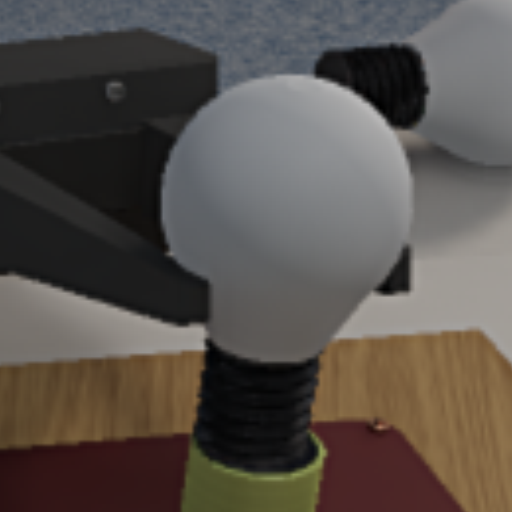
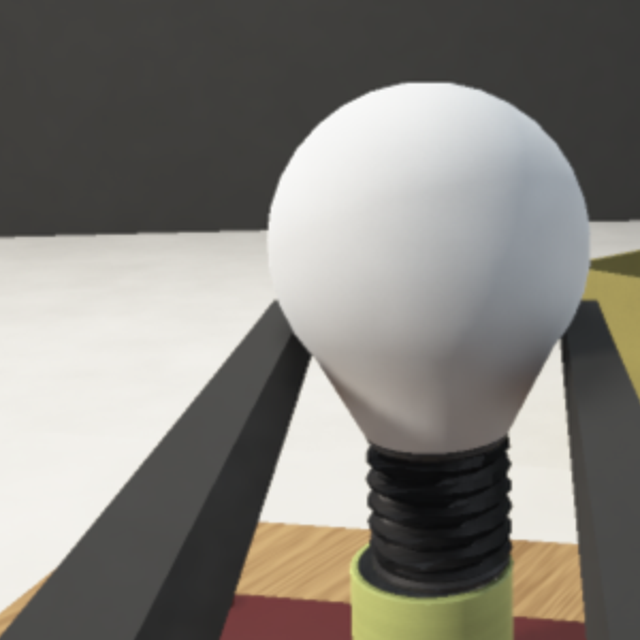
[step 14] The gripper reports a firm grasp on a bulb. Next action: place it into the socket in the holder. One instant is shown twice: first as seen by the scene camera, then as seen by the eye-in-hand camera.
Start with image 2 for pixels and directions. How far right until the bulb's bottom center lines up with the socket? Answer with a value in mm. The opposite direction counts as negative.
-1.7
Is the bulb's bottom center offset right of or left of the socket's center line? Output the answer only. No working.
Right
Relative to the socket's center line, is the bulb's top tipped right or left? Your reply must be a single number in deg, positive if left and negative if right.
+1.2
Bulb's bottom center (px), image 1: (249, 440)
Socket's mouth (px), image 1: (258, 443)
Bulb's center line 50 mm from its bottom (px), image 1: (281, 233)
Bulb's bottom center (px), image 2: (441, 559)
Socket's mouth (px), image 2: (432, 560)
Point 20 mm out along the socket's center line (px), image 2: (430, 456)
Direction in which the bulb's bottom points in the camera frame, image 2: [0.01, 0.97, 0.25]
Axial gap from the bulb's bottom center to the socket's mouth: 0.5 mm
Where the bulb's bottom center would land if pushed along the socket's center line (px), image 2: (441, 562)
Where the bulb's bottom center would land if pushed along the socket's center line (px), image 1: (249, 442)
